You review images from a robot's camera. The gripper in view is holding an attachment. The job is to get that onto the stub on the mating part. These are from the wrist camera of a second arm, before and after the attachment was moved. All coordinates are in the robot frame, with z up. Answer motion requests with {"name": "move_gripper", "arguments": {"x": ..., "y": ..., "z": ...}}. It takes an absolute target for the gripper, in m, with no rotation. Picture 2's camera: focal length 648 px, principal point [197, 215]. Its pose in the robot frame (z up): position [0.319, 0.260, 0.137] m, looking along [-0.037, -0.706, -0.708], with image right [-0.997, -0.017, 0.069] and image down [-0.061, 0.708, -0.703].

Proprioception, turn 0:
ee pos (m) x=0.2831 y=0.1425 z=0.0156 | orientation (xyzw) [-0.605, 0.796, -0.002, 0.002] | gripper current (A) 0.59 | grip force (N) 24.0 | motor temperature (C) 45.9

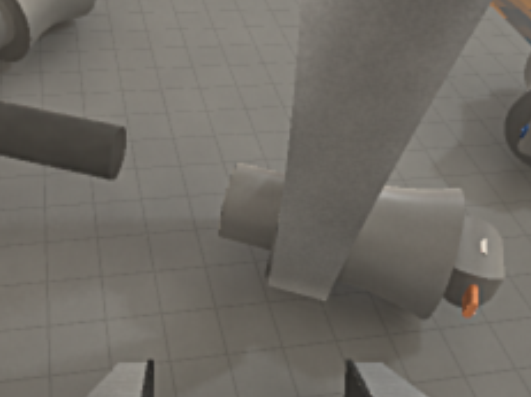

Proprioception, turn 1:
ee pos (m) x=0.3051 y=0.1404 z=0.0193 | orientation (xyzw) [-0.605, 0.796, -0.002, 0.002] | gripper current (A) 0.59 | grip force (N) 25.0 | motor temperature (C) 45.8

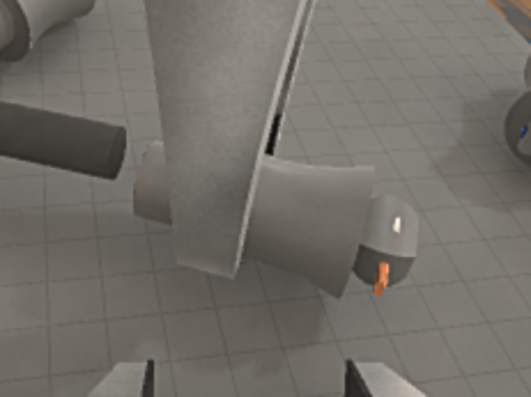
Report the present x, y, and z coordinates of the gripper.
x=0.3051 y=0.1404 z=0.0193
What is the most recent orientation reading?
[-0.605, 0.796, -0.002, 0.002]
